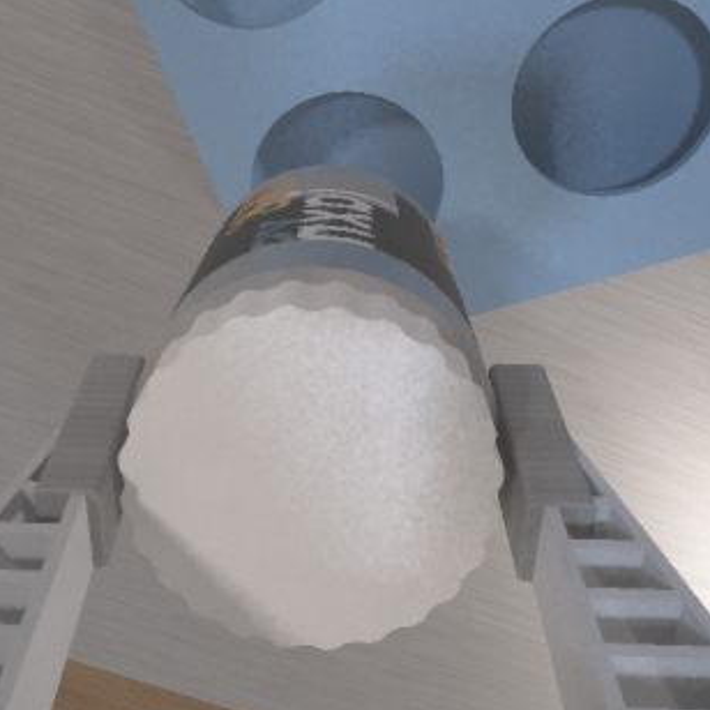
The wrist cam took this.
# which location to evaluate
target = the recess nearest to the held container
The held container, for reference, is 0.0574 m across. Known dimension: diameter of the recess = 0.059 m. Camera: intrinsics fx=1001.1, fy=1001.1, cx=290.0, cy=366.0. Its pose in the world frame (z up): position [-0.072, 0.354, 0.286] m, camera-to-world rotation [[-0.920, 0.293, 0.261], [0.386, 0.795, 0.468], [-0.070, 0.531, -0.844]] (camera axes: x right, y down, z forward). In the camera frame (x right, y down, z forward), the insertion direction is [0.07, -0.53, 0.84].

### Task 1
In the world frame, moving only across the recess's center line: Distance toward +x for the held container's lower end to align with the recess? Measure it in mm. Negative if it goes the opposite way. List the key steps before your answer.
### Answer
Move to the right ≈ 3.2 mm, along [-0.91, 0.42, 0.00]
Move away from the viewer ≈ 5.6 mm, along [0.42, 0.91, 0.00]
x: 3.2 × -0.91 + 5.6 × 0.42 = -0.6 mm
So: -0.6
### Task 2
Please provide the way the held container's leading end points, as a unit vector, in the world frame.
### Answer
[0.08, 0.18, -0.98]
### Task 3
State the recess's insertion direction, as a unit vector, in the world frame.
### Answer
[0.00, 0.00, -1.00]
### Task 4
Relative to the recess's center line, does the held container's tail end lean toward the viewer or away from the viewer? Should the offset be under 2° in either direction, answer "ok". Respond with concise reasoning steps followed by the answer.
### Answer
If it were straight, the held container would be seen about 27° from end-on
It's seen about 16° from end-on
Its tail end leans 27 - 16 = 11° toward the viewer, so its leading end points away from the viewer
So: toward
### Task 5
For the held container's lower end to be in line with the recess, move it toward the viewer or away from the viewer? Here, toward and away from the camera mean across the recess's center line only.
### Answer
away
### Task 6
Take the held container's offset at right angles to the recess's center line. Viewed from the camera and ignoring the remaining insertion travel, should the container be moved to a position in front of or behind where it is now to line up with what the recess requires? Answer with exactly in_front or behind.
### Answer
behind
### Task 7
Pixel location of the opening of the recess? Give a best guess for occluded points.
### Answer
(346, 187)
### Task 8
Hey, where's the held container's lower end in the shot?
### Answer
(327, 284)
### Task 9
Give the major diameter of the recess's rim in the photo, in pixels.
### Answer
193 px
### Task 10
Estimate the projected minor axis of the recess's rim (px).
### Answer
181 px
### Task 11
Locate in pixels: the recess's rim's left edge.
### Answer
(250, 181)
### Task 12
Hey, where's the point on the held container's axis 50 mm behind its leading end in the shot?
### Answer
(321, 356)
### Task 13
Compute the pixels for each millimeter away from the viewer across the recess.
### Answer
3.1
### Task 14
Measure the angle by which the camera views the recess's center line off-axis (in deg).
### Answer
22°
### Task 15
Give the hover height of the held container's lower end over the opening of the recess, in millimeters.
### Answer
75.0 mm
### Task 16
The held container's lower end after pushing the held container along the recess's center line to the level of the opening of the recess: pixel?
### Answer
(337, 169)
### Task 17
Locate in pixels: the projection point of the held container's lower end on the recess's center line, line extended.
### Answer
(339, 305)
